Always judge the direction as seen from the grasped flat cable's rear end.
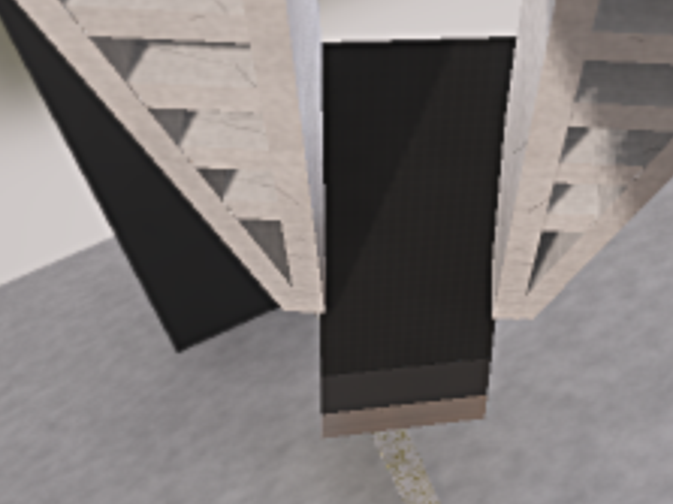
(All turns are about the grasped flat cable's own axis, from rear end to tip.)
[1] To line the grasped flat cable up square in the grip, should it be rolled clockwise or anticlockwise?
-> Clockwise
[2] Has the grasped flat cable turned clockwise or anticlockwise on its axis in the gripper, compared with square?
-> Anticlockwise
